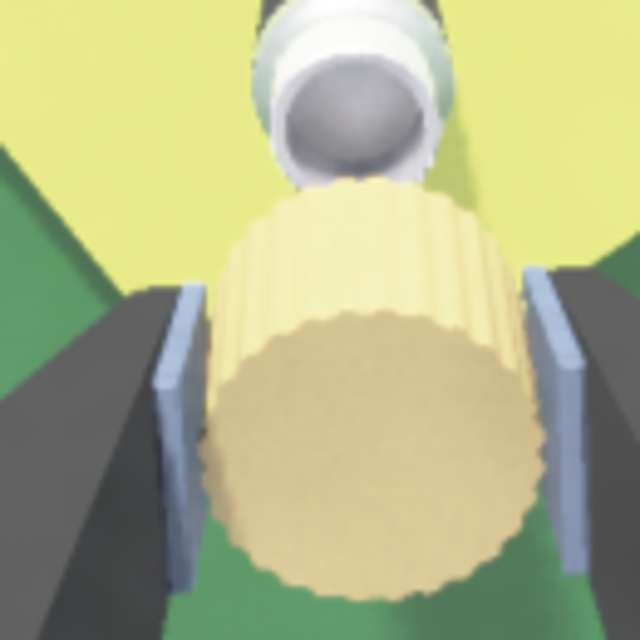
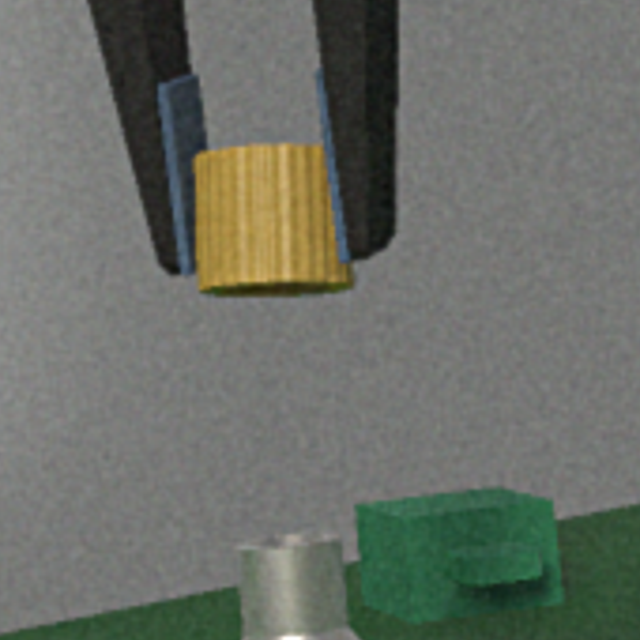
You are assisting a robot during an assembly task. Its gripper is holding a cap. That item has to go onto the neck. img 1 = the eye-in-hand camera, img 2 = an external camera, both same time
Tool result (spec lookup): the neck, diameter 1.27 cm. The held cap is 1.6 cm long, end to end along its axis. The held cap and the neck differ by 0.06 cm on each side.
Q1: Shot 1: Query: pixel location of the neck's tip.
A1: (354, 130)

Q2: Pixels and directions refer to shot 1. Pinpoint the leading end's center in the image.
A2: (367, 317)

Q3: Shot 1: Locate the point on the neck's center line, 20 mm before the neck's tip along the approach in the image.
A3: (358, 209)

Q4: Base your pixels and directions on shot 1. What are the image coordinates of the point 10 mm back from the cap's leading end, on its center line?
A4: (370, 400)

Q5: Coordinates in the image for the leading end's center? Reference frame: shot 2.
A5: (276, 289)

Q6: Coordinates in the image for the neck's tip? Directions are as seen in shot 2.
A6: (288, 539)

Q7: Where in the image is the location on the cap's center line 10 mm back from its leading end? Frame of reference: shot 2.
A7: (274, 207)

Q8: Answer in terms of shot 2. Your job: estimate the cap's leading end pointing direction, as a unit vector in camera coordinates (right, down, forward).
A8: [0.03, 0.96, -0.29]

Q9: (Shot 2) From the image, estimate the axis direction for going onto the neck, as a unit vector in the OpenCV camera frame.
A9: [0.09, 0.99, -0.14]

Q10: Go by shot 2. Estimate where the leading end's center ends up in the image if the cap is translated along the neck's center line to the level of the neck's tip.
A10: (298, 535)

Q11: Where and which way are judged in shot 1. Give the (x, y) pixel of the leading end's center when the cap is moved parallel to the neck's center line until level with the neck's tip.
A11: (360, 183)

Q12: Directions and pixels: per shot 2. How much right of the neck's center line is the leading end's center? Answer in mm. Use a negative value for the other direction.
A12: 1.2

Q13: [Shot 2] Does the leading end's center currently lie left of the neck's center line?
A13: No

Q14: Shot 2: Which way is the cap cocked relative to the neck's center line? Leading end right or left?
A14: Left

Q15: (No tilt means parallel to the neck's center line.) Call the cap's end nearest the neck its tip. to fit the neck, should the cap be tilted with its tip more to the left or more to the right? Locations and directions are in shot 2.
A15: right

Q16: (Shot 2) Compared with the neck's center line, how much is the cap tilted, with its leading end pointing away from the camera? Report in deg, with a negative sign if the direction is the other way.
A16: -8

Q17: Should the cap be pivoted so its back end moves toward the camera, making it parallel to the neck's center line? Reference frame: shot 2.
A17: Yes

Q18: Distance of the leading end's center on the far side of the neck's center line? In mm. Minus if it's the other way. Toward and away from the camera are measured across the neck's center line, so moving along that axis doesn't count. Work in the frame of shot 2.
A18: 4.0

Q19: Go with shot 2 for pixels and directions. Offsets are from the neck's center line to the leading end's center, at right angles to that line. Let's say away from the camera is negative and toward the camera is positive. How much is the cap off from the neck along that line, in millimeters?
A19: -4.0 mm
